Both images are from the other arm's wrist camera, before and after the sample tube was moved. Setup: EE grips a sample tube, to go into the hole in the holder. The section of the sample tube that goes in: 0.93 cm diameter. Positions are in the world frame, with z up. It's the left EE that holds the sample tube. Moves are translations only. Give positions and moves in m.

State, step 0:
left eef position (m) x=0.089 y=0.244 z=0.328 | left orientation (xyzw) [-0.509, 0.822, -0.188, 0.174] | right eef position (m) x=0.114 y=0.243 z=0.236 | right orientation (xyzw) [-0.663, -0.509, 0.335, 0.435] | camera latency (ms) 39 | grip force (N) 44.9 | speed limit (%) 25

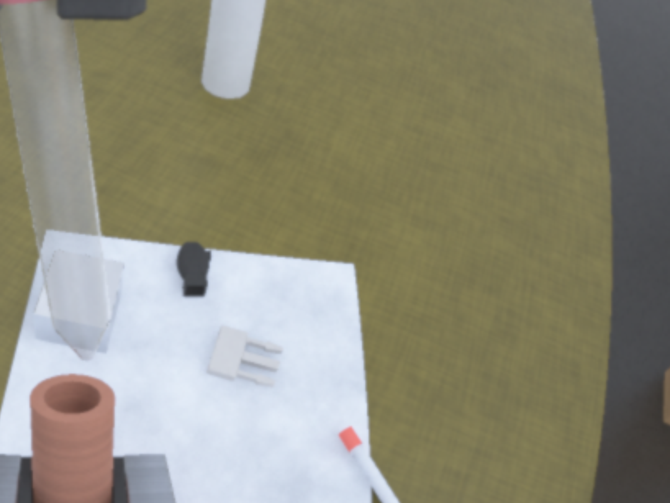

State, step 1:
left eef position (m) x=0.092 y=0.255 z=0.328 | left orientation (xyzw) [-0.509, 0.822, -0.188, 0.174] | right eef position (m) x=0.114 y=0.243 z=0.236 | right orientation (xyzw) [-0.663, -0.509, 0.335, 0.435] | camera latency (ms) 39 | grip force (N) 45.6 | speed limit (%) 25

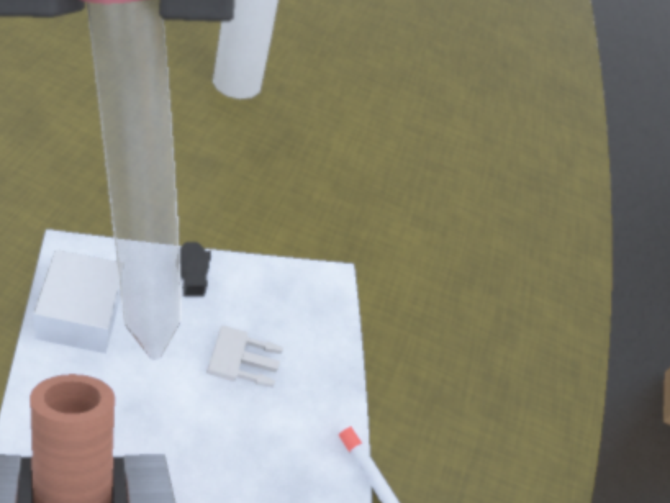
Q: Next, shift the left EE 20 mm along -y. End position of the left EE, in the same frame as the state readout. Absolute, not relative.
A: x=0.092 y=0.235 z=0.328
